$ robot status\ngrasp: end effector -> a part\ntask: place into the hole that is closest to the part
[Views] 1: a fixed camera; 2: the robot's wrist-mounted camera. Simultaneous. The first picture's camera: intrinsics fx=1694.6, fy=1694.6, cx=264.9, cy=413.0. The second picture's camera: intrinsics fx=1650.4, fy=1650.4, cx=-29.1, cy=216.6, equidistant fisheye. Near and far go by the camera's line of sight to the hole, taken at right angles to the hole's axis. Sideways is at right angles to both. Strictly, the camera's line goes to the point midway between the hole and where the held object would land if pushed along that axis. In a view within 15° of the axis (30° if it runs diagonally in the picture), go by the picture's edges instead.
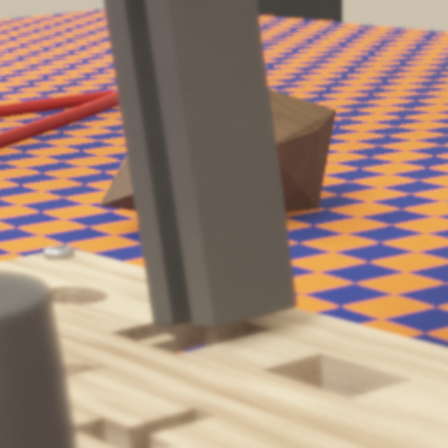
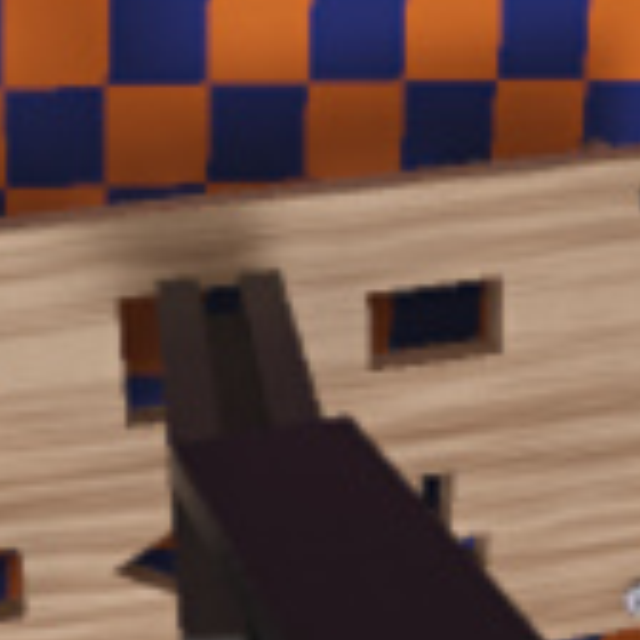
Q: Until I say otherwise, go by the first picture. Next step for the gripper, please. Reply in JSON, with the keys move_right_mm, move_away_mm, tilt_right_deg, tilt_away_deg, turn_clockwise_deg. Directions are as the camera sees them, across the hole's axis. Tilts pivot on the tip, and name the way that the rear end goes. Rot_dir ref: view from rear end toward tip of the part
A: {"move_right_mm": -4.9, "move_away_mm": 1.0, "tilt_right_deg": 5, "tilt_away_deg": -6, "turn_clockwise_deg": 1}
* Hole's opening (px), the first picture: (191, 331)
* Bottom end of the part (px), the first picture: (225, 316)
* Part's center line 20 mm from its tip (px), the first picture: (204, 175)
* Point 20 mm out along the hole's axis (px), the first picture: (182, 192)
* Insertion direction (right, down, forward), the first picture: [0.05, 0.95, 0.31]
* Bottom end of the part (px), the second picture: (221, 332)
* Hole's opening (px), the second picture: (190, 355)
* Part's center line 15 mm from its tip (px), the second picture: (230, 379)
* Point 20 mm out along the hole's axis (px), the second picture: (222, 419)
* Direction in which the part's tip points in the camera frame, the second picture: [0.08, -0.29, 0.95]
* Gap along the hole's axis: 2.1 mm
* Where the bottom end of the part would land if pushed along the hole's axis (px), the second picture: (218, 326)
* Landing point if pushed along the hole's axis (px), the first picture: (225, 330)
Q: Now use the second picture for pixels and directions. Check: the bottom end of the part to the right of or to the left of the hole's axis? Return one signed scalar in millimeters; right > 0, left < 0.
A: +4.7
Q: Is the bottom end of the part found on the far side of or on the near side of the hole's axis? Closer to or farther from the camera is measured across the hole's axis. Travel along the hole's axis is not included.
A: Near side
